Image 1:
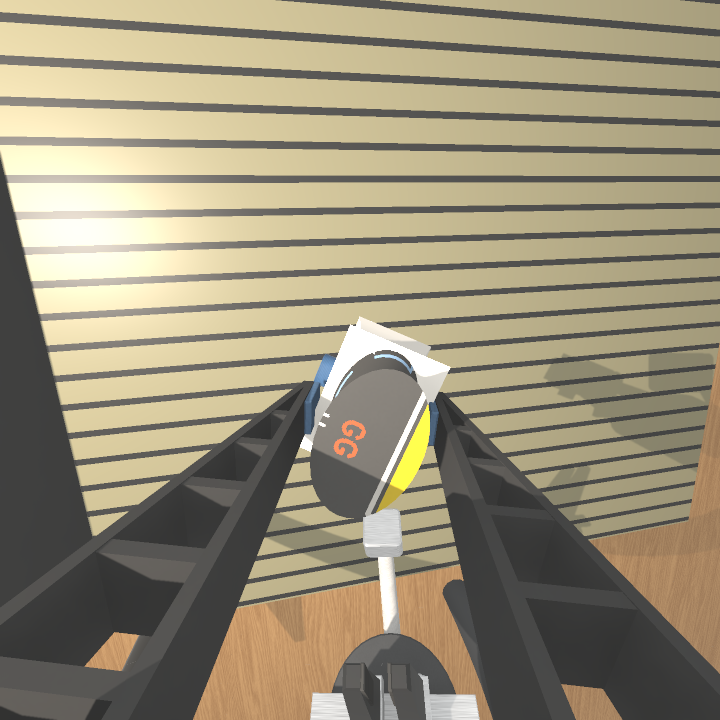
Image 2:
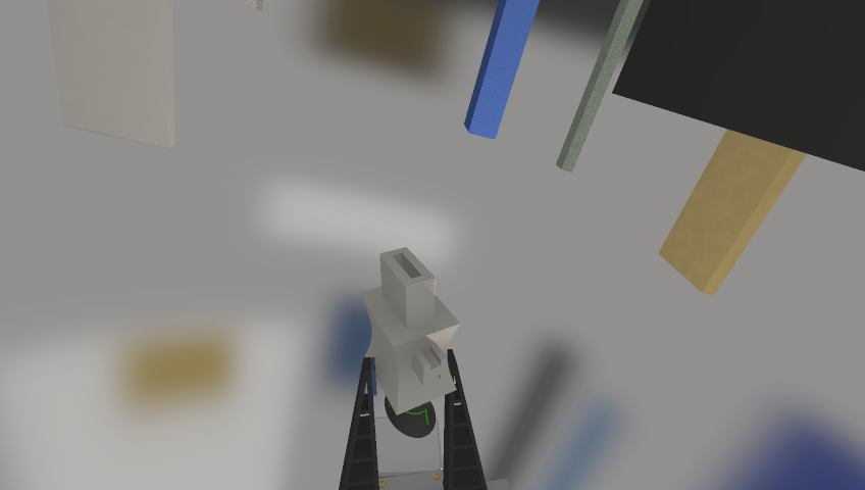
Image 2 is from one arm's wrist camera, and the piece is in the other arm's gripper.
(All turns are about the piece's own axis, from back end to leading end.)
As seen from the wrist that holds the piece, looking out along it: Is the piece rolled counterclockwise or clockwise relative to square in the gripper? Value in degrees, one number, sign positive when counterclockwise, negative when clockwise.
-19
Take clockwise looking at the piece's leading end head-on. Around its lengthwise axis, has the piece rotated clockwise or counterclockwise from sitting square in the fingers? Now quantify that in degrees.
19 degrees counterclockwise
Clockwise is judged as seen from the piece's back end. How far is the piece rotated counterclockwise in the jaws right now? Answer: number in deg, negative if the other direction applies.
-19
